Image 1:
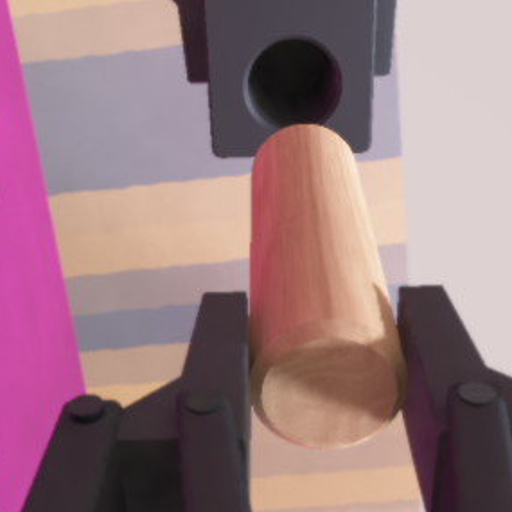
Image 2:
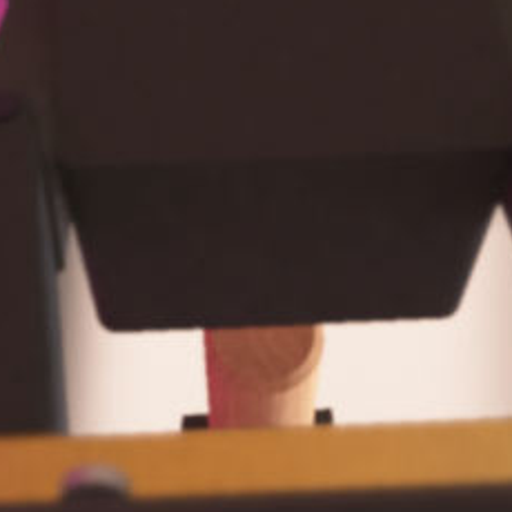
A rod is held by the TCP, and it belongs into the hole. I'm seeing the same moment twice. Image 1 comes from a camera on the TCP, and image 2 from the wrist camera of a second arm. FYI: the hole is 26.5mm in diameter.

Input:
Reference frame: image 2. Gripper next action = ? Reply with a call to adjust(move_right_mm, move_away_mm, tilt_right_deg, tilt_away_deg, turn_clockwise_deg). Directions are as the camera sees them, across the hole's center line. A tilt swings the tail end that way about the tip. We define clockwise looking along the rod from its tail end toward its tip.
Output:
adjust(-0.1, -0.1, 0, 0, 0)
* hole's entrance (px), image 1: (292, 86)
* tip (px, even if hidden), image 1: (303, 172)
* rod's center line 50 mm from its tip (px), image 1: (315, 276)
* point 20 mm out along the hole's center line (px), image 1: (295, 108)
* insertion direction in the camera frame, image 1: [0.01, -0.57, 0.82]
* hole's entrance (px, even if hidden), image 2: (268, 151)
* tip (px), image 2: (263, 330)
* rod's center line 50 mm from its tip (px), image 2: (260, 417)
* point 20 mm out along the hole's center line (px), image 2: (266, 217)
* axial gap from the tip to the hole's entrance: 65.9 mm
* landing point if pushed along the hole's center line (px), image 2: (269, 151)
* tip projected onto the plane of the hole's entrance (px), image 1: (293, 87)
